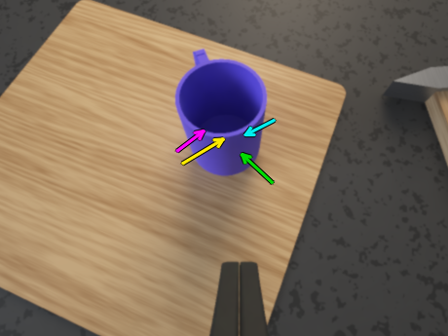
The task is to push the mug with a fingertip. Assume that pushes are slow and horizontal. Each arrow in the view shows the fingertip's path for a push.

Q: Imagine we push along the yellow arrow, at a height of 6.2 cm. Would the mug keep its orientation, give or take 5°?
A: No.
